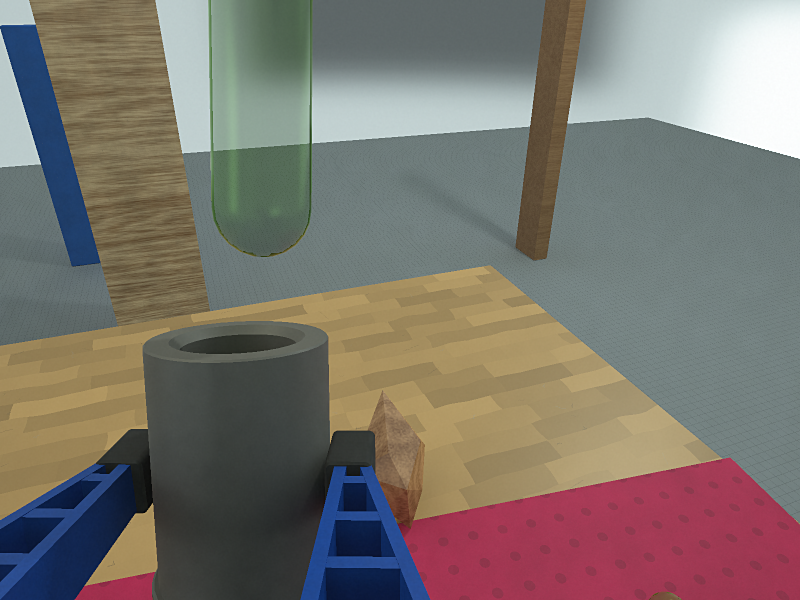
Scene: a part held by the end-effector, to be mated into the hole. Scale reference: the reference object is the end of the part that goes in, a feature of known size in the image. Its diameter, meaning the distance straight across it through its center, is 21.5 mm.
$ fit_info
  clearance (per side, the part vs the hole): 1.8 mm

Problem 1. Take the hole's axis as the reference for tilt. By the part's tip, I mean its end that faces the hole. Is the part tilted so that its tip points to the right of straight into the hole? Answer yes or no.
no
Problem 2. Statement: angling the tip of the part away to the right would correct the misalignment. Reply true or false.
true
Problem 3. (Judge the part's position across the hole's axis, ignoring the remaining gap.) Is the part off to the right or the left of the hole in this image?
The right
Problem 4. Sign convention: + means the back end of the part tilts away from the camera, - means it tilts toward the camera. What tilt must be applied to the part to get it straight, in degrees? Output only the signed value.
-1.6
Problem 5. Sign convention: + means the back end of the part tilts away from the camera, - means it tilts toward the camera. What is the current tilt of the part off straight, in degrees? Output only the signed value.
+1.6
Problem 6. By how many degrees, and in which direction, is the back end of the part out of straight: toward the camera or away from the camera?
1.6°, away from the camera
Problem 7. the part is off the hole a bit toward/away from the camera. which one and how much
away, 2 mm
